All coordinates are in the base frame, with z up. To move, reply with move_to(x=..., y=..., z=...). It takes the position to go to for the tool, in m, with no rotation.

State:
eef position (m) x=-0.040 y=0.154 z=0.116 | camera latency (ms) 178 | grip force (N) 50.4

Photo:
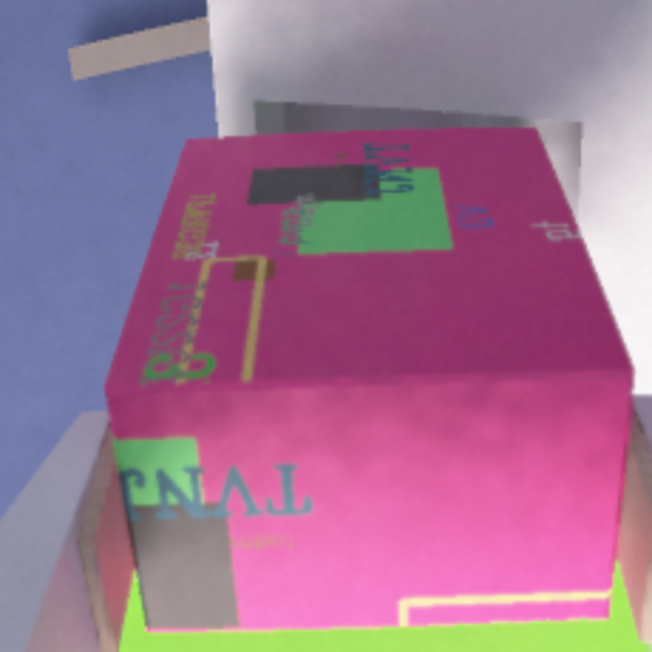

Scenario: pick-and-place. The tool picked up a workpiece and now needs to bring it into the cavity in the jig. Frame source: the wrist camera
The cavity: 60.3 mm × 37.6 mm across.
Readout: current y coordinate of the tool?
0.154 m
